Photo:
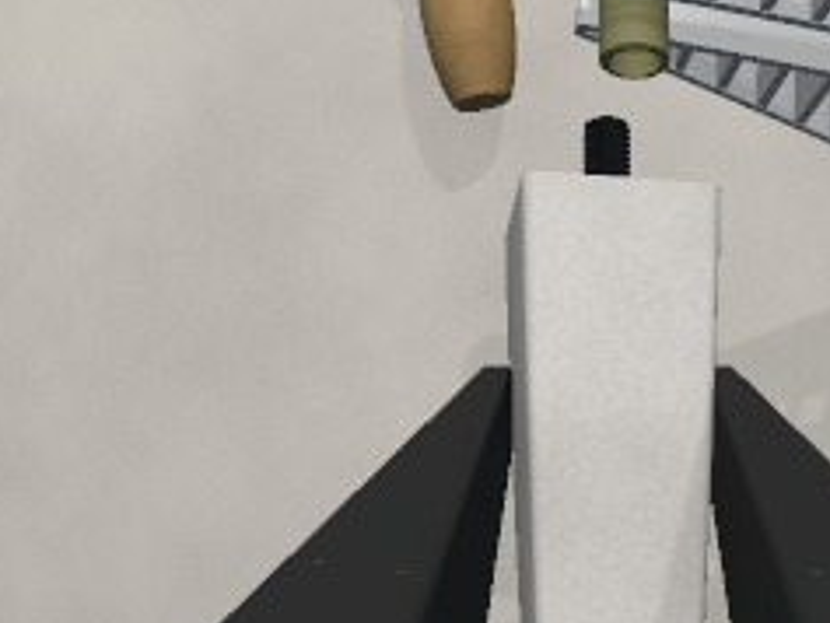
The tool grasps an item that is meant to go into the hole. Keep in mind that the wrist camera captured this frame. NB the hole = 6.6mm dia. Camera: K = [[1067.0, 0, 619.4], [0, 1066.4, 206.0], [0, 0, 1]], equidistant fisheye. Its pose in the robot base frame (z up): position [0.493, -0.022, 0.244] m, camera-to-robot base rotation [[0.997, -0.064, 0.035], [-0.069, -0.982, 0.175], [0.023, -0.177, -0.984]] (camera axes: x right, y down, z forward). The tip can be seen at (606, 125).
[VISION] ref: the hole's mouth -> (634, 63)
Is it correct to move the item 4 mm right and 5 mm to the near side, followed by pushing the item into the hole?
Yes. It's already straight, so go ahead.

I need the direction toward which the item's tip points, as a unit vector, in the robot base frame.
[0.07, 0.97, -0.22]

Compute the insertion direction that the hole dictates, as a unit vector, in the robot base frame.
[0.07, 0.97, -0.22]

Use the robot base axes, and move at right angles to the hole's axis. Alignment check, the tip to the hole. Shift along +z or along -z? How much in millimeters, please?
+z, 5 mm

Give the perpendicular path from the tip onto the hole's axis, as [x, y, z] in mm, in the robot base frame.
[3.5, 0.9, 5.3]

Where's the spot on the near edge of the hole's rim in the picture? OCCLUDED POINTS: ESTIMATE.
(634, 50)

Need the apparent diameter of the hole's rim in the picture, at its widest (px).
52 px

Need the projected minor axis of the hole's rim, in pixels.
26 px

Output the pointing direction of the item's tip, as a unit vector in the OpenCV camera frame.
[-0.01, -0.92, 0.39]

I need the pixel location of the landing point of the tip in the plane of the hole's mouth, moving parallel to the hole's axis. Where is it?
(606, 84)

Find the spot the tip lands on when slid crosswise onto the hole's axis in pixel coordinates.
(635, 105)
